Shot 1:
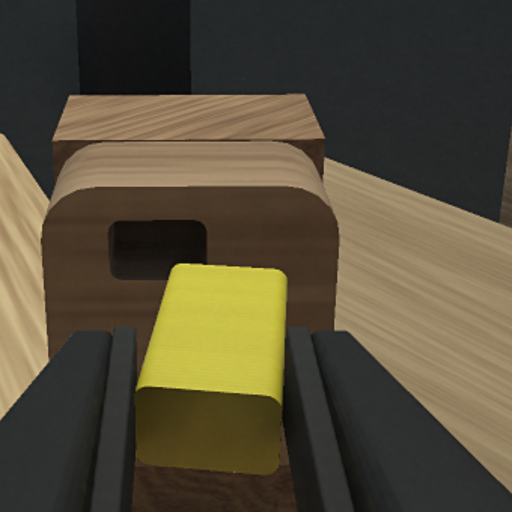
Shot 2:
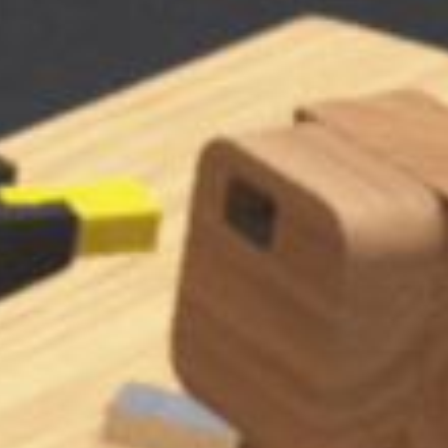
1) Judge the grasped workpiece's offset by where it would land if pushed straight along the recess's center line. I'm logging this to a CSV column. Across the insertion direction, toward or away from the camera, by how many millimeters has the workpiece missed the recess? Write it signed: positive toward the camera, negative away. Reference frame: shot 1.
8.3
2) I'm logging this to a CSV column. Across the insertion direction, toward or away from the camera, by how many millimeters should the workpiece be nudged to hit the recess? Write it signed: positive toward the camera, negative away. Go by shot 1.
-8.3
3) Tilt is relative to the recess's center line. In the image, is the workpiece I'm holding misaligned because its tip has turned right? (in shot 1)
Yes
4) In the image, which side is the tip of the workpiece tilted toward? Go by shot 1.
Right
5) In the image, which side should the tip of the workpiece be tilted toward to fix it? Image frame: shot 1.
Left
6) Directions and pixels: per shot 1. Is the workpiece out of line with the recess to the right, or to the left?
right
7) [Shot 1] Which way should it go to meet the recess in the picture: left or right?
Left
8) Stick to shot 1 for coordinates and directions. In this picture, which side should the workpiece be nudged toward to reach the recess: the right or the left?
It should be nudged toward the left.
